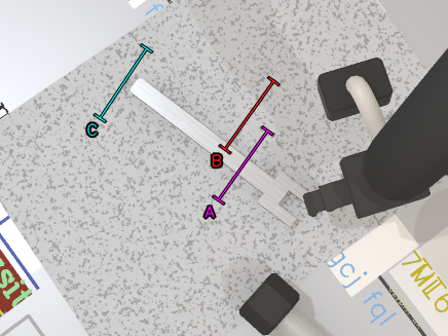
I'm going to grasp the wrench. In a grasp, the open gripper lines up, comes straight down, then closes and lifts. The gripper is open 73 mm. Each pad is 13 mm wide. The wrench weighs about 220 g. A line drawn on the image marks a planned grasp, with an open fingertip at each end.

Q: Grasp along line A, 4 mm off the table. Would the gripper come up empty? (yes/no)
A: no
